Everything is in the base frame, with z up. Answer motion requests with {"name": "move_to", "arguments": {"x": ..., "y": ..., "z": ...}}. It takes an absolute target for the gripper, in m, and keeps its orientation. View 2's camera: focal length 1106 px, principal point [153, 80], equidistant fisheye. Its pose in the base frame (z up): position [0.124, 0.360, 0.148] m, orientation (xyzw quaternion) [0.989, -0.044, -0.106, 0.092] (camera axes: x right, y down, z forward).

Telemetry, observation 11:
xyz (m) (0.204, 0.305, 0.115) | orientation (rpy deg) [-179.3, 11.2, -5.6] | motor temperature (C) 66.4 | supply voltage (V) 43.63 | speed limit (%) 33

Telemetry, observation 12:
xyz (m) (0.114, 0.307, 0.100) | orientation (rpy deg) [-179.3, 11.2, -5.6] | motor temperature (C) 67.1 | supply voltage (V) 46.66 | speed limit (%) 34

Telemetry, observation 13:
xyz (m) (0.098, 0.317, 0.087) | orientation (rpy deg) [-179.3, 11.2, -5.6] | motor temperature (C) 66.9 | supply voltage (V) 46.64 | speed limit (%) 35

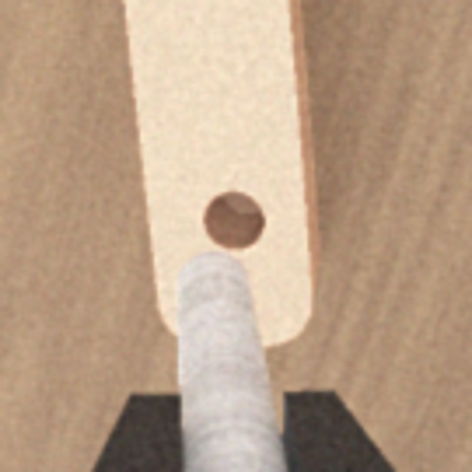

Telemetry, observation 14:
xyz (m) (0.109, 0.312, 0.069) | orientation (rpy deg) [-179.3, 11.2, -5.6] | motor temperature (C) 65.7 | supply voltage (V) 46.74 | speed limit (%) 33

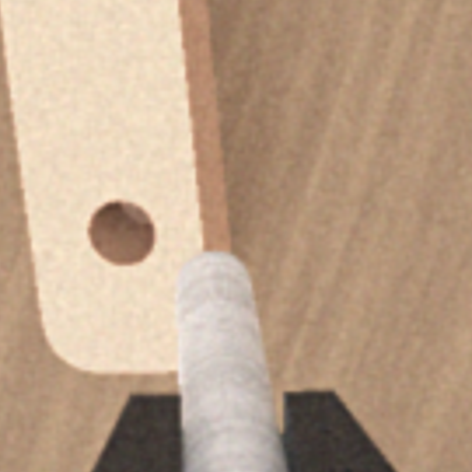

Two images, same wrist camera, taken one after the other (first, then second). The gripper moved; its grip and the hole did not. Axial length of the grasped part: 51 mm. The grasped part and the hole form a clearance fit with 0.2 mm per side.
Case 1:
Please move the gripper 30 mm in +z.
{"name": "move_to", "arguments": {"x": 0.109, "y": 0.312, "z": 0.099}}
